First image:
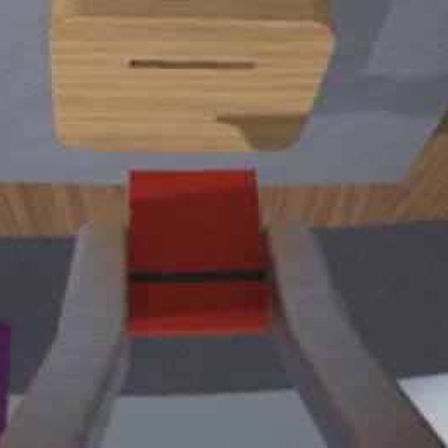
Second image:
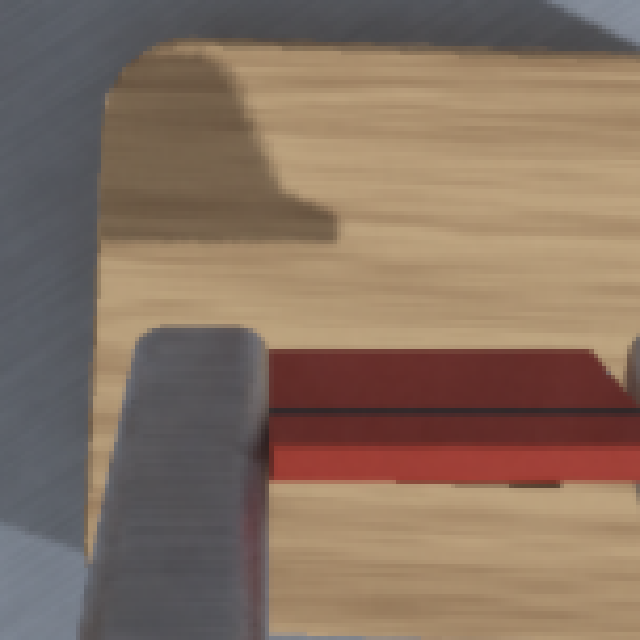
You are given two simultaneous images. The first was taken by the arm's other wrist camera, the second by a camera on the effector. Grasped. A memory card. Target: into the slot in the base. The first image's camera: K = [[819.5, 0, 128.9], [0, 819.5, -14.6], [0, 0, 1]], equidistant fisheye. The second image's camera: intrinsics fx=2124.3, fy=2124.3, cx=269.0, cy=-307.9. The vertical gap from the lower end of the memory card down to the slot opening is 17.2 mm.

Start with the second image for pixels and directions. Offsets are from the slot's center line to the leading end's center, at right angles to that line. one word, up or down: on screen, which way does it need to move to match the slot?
down
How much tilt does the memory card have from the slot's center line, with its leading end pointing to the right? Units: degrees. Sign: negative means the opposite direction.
0
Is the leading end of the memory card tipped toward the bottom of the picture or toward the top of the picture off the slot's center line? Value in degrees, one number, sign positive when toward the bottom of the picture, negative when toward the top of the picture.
0
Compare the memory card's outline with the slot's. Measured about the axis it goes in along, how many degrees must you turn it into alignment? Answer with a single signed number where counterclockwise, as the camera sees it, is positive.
-2 degrees
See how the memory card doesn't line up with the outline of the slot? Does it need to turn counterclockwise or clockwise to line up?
clockwise
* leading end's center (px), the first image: [192, 172]
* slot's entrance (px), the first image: [193, 65]
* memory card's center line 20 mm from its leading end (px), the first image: [196, 269]
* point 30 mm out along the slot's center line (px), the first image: [201, 206]
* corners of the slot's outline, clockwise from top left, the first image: [130, 60], [257, 62], [255, 69], [129, 67]
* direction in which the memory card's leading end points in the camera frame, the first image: [0.00, -0.75, 0.66]
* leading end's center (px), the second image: [430, 364]
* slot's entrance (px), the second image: [412, 467]
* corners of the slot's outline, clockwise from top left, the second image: [263, 446], [562, 456], [561, 489], [262, 478]
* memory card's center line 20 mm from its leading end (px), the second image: [453, 421]
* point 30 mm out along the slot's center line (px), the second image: [442, 570]
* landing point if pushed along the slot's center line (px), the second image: [414, 325]
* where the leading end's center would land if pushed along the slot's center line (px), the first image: [188, 97]
